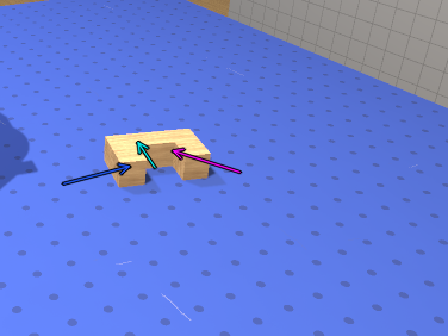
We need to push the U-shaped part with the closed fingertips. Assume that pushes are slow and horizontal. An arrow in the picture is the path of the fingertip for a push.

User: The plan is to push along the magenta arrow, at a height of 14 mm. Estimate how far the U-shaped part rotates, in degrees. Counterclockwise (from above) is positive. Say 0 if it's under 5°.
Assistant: 23
